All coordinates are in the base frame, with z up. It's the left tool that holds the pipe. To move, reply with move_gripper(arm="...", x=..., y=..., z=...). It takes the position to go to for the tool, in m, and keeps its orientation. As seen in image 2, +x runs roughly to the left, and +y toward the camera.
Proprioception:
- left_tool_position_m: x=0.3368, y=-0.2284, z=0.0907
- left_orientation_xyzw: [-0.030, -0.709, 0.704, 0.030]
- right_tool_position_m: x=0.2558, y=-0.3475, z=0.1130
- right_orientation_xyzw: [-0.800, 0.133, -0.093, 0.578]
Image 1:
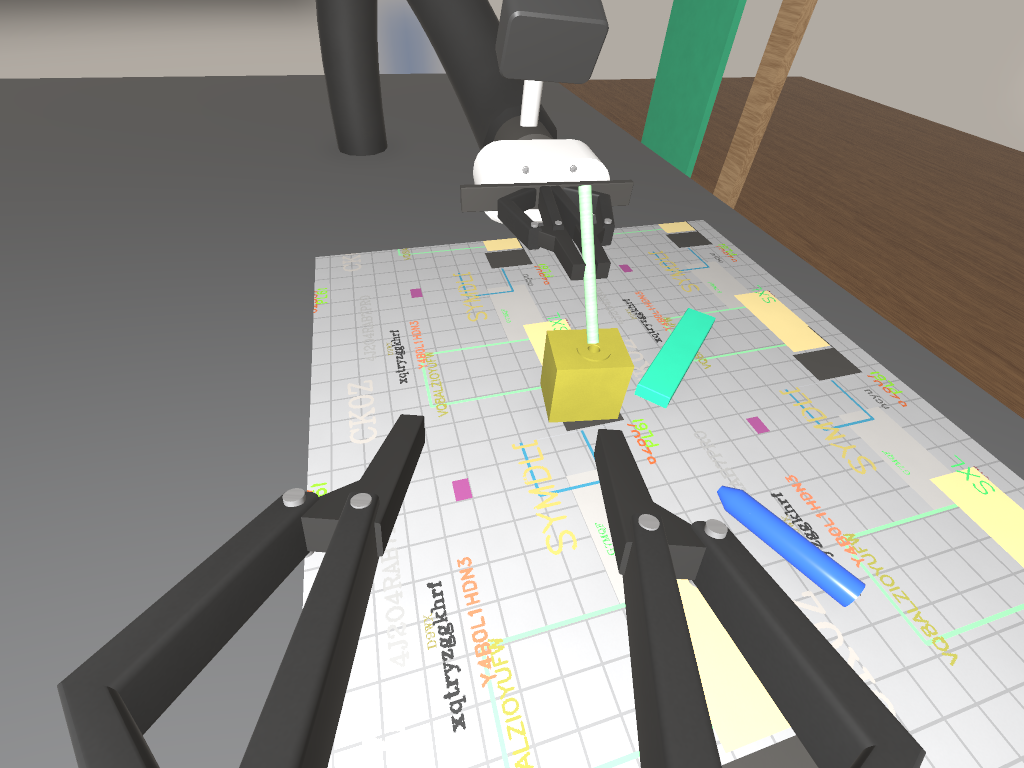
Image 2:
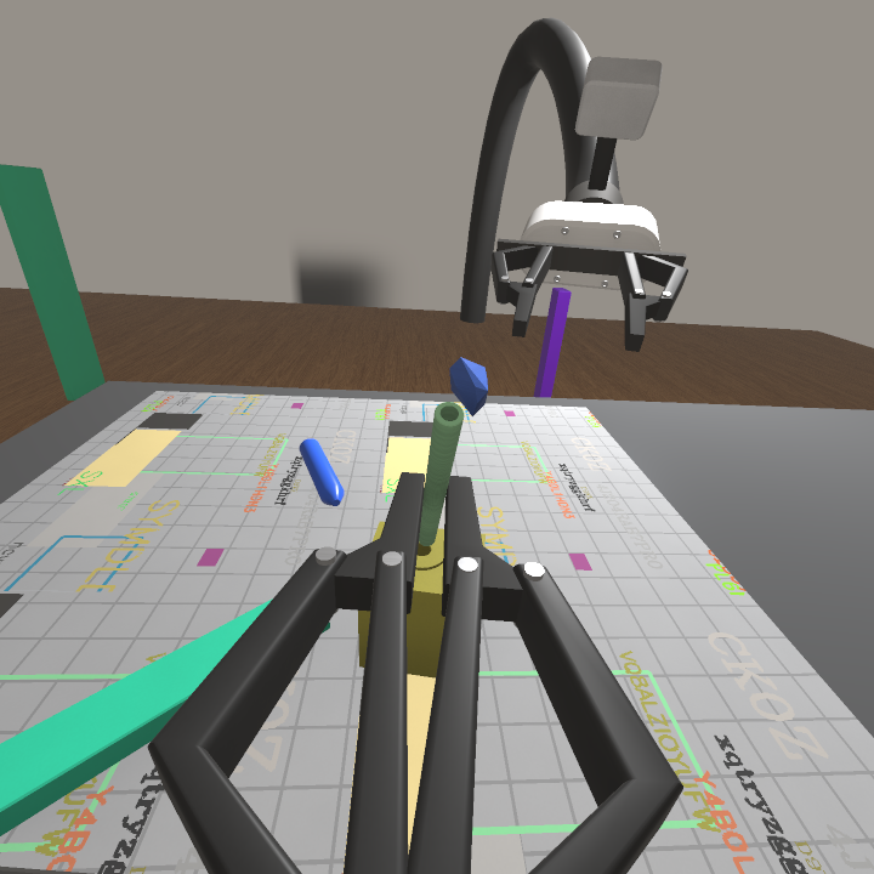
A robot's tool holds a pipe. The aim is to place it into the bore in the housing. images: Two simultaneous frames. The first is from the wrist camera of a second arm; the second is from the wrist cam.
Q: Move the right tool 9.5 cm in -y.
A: move_gripper(arm="right", x=0.2558, y=-0.4425, z=0.1130)
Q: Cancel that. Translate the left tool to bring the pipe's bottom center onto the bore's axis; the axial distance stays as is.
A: move_gripper(arm="left", x=0.3386, y=-0.2280, z=0.0907)
